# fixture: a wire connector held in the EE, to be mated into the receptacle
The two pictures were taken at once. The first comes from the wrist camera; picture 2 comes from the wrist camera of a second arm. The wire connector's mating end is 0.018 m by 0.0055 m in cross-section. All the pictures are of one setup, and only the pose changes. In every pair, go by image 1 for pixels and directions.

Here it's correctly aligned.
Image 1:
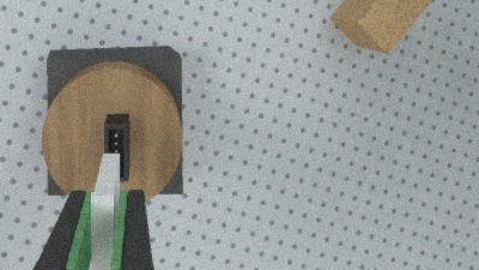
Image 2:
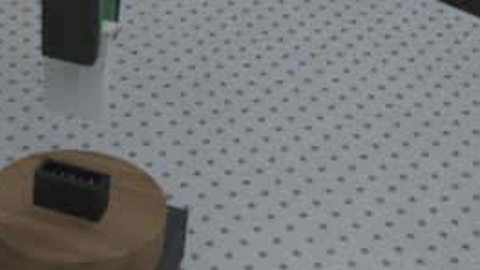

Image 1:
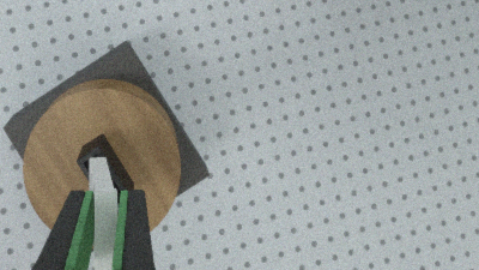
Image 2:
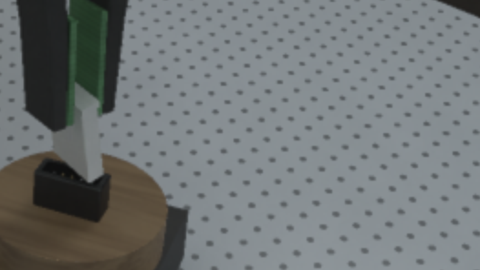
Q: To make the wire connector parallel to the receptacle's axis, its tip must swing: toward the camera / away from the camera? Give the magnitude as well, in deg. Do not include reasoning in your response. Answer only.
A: Toward, 6°

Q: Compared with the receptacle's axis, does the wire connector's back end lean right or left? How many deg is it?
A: Right, 10°
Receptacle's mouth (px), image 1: [104, 181]
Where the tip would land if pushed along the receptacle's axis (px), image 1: [98, 181]

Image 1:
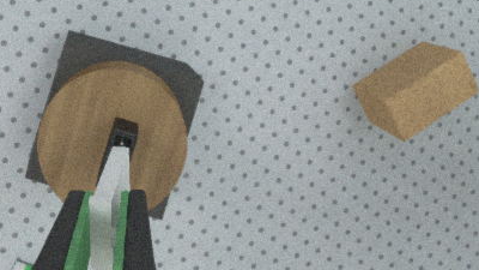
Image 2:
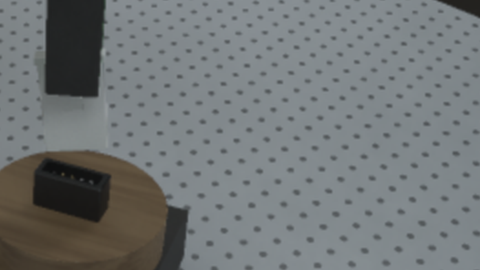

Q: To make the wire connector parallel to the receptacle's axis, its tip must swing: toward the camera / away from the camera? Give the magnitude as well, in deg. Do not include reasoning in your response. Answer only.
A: Away, 8°

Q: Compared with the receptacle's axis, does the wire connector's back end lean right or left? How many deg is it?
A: Left, 7°
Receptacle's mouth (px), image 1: [116, 161]
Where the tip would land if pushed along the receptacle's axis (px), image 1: [122, 158]

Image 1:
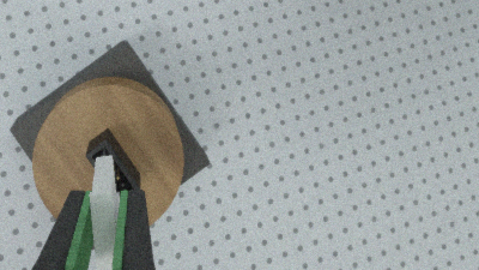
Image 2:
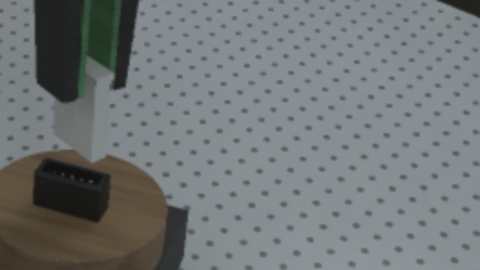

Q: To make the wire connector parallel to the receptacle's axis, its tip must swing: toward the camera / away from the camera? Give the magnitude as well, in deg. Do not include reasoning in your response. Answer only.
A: Toward, 2°

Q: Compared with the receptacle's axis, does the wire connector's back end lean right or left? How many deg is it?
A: Right, 2°
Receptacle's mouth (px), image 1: [113, 173]
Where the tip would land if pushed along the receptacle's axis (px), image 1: [108, 171]

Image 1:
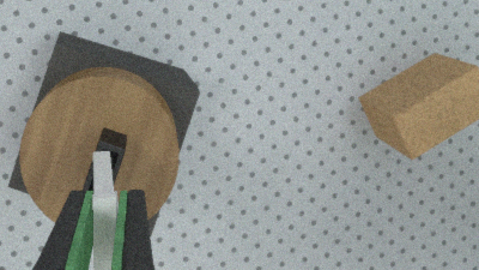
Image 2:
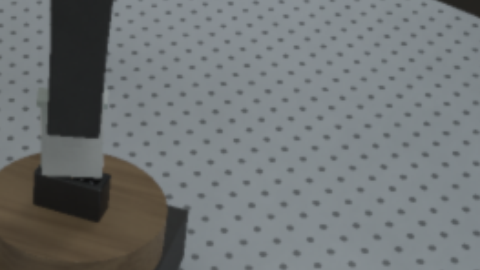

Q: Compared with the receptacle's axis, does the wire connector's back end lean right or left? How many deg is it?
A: Right, 8°
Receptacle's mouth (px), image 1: [101, 176]
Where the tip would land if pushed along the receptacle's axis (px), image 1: [101, 177]
